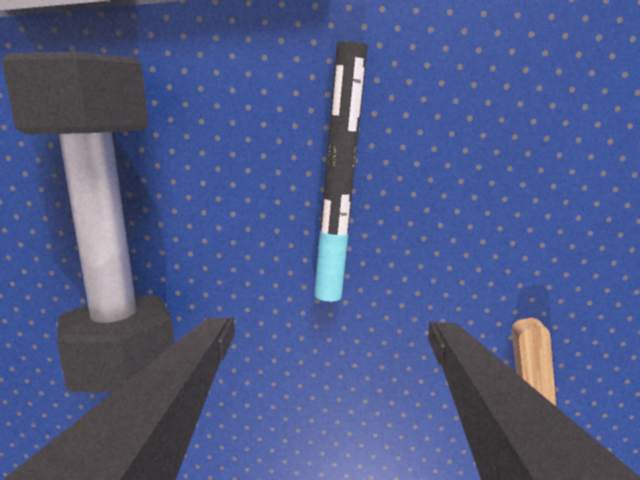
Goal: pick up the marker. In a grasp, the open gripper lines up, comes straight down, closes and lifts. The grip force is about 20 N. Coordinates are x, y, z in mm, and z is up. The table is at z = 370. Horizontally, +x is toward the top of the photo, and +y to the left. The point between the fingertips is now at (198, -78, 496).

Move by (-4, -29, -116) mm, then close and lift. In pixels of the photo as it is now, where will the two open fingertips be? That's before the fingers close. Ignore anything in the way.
(328, 239) and (438, 241)

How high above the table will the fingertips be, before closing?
10 mm

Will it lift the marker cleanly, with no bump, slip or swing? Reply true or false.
false
